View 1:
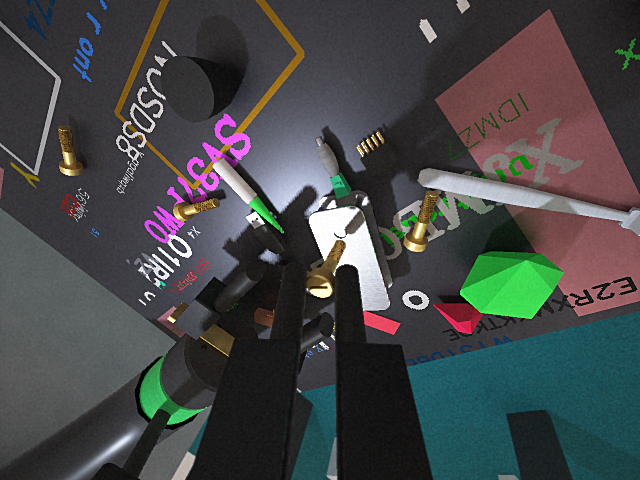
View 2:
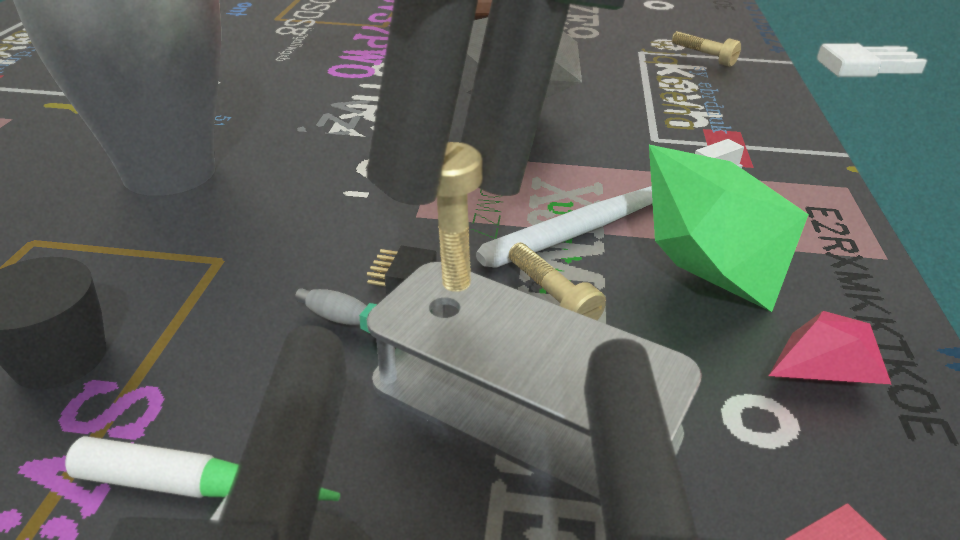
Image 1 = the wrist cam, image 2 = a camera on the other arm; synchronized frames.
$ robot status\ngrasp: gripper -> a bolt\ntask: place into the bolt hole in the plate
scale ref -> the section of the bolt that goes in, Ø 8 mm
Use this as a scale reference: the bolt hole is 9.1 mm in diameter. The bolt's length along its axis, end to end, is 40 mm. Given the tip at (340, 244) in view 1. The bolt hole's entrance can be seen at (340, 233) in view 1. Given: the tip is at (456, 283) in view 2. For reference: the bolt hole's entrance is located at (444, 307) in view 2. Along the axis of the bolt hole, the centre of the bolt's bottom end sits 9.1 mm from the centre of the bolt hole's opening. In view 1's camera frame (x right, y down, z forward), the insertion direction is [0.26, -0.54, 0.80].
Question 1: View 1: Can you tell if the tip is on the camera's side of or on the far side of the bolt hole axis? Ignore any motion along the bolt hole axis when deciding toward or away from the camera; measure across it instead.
far side
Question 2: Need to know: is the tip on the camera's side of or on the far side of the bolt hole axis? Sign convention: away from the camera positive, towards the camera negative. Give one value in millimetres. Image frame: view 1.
1.5
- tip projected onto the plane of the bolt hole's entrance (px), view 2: (456, 308)
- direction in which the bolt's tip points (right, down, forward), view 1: [0.32, -0.53, 0.79]
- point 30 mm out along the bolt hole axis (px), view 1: (328, 261)
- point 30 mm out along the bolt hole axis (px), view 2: (443, 219)
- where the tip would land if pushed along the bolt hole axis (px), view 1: (343, 236)
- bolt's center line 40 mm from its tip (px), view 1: (319, 287)
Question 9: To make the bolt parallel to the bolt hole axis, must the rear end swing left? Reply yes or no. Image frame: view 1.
no
